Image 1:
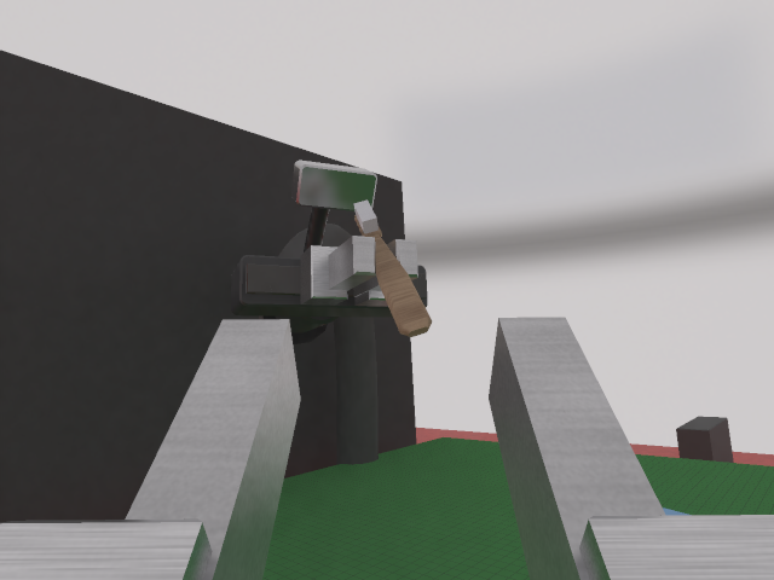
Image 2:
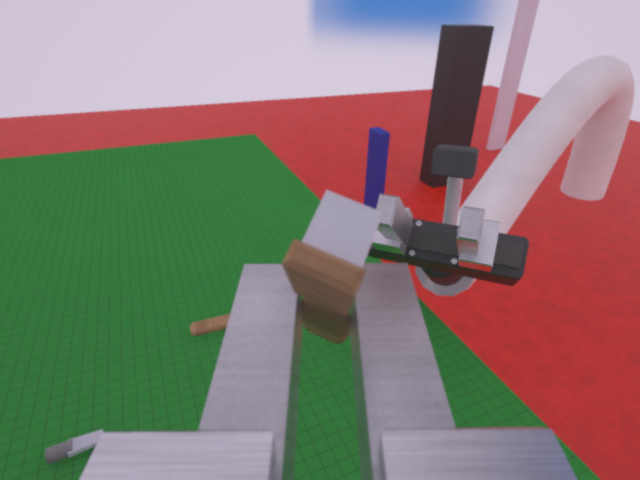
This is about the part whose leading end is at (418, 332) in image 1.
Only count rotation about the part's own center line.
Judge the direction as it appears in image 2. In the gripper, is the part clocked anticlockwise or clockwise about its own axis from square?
clockwise

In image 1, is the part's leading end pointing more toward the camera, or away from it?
toward
